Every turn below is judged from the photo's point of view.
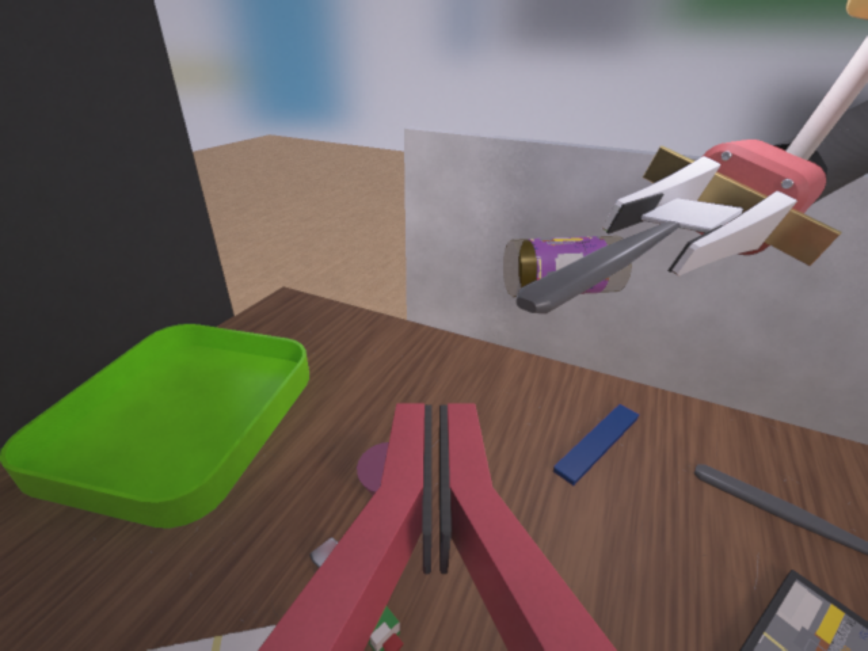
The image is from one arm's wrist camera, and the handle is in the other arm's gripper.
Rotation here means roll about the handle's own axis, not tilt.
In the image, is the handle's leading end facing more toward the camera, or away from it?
Toward

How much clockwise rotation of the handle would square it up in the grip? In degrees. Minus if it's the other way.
19

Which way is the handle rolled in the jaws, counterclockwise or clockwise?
Counterclockwise
